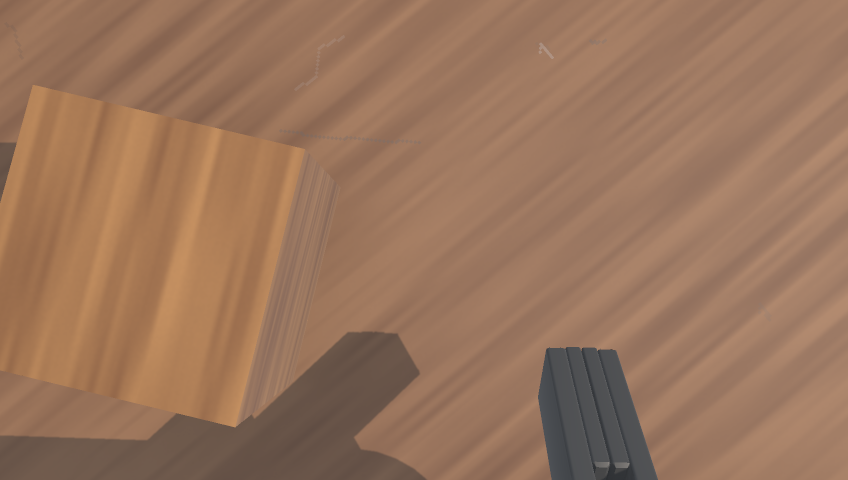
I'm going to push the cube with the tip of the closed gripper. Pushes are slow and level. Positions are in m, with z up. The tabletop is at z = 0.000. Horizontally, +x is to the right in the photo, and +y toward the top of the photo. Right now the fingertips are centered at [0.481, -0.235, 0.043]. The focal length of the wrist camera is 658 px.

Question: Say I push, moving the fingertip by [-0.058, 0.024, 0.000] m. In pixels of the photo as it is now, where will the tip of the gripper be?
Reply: [237, 229]

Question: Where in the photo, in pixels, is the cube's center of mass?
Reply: [184, 257]

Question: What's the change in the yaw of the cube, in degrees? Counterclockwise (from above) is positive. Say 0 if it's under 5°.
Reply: 12

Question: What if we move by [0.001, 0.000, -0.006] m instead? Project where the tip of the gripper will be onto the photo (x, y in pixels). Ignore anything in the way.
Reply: [571, 366]
